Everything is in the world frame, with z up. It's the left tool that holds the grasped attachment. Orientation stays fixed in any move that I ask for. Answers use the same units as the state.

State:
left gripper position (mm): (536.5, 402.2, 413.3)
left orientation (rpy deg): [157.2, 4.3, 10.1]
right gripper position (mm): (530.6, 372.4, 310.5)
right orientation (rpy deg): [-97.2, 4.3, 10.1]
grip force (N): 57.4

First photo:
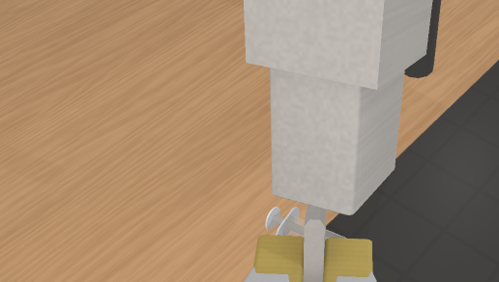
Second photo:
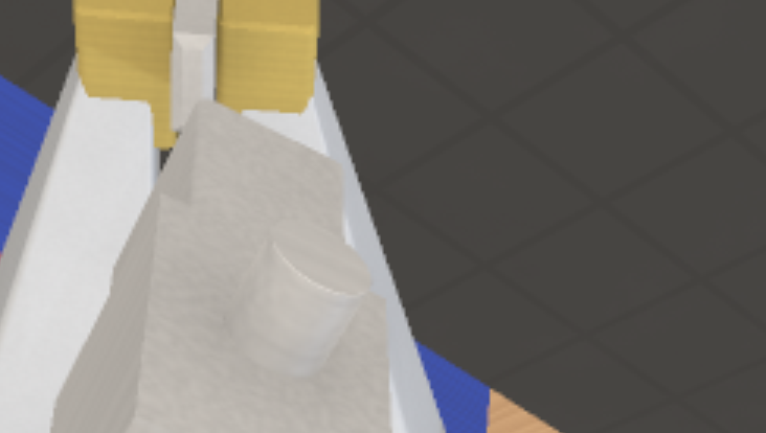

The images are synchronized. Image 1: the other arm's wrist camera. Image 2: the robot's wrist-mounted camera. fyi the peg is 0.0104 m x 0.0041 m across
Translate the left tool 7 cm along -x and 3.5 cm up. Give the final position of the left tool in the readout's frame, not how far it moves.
(466.5, 402.2, 448.3)
